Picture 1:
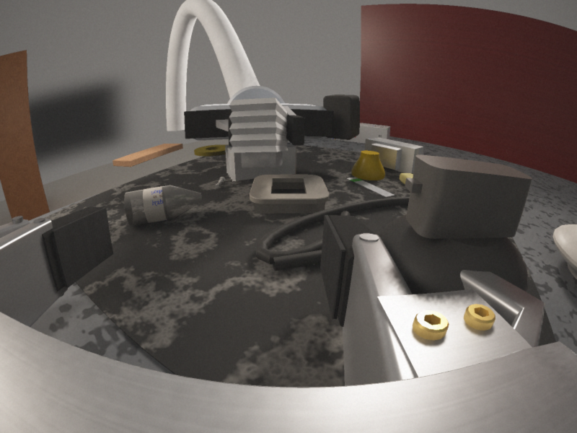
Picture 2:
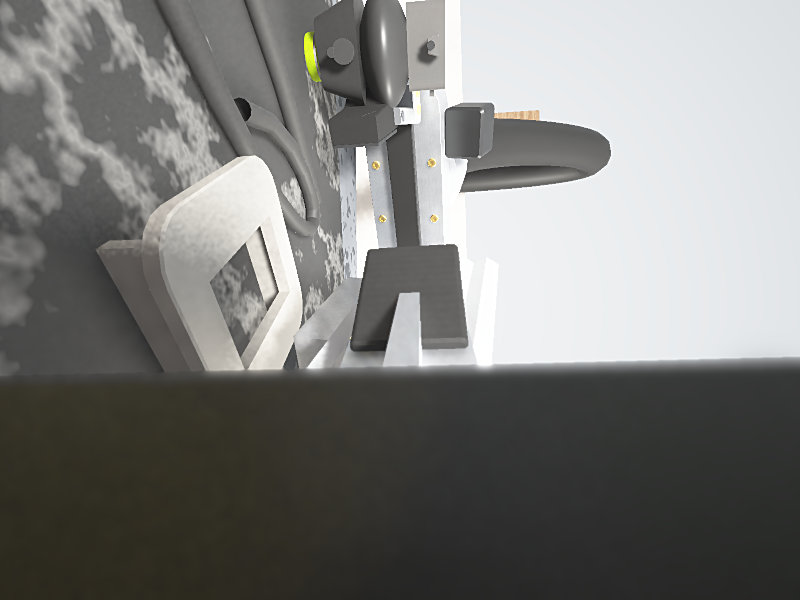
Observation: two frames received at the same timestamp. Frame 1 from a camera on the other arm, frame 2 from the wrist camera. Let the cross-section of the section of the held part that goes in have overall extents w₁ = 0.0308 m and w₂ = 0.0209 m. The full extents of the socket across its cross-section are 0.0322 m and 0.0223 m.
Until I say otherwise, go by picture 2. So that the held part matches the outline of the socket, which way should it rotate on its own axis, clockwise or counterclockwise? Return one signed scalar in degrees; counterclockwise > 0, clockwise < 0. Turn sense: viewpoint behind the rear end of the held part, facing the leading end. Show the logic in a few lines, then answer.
Across its leading end, its midline runs from [322, 304] to [331, 371]
Matched to the socket, that would run from [320, 306] to [333, 368]
So it's rolled about 7° clockwise
=> 7

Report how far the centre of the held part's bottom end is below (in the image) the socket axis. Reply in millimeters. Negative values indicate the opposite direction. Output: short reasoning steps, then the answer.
Leading end at [327, 339], socket at [258, 287]
Gap along the axis ≈ 13.0 mm
Pushed straight in, it lands at [277, 339]
Its miss has a component of 52.3 px down in the image
Scale that way ≈ 4.14 px/mm
Offset = 52.3 / 4.14 = 12.6 mm
=> 12.6

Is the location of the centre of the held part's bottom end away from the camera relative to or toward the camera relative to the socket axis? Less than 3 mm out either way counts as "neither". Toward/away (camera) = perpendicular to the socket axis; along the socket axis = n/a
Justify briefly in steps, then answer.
Picture 2: leading end at [327, 339], socket at [258, 287]
Picture 1: leading end at [263, 166], socket at [288, 185]
Let g be the gap along the axis, d the offset away from picture 2's camera, and s the offset downward in picture 2
s ≈ 12.6 mm
In picture 2 it looks 15.6 mm out along the axis: 0.91 g + 0.42 d - 0.03 s = 15.6
In picture 1 it looks 12.0 mm out along the axis: 0.95 g - 0.27 d + 0.18 s = 12.0
Solving: g = 13.0 mm, d = 9.8 mm
=> Away

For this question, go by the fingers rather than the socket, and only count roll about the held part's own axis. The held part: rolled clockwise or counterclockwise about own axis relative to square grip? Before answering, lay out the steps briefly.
Across its leading end, its midline runs from [322, 304] to [331, 371]
Square in the fingers, that would run from [317, 310] to [335, 363]
So it's rolled about 16° clockwise
=> Clockwise

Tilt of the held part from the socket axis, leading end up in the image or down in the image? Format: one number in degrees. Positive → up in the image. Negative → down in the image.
6

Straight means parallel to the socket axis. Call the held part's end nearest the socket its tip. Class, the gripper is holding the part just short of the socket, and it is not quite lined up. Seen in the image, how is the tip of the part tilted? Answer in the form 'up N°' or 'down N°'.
up 6°

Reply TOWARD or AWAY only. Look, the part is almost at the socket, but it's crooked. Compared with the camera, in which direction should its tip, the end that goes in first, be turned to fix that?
TOWARD

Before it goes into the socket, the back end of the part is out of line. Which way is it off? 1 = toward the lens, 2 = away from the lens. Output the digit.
1
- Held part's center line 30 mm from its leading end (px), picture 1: [262, 120]
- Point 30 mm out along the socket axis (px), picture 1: [288, 140]
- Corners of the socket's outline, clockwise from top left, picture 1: [272, 178], [303, 178], [306, 193], [270, 193]
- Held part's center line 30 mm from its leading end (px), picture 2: [446, 352]
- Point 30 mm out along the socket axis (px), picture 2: [389, 284]
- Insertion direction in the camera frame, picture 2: [-1.00, 0.02, 0.09]
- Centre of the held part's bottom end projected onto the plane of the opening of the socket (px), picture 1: [264, 185]
